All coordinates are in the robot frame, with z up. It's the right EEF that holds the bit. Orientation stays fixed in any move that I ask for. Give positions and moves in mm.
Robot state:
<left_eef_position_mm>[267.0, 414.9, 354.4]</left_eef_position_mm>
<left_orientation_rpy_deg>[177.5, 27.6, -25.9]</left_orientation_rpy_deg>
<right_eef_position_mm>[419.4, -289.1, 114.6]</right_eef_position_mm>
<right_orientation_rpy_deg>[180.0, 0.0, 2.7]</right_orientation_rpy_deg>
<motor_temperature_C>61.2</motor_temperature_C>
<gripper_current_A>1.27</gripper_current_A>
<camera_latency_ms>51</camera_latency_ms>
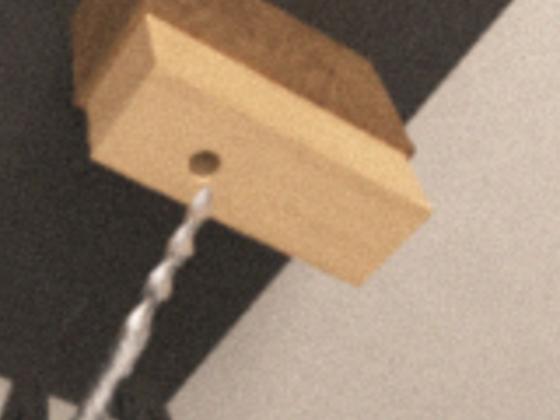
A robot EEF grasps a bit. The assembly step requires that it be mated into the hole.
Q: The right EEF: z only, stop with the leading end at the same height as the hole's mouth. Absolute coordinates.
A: [419.4, -289.1, 107.0]
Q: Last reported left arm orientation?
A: [177.5, 27.6, -25.9]
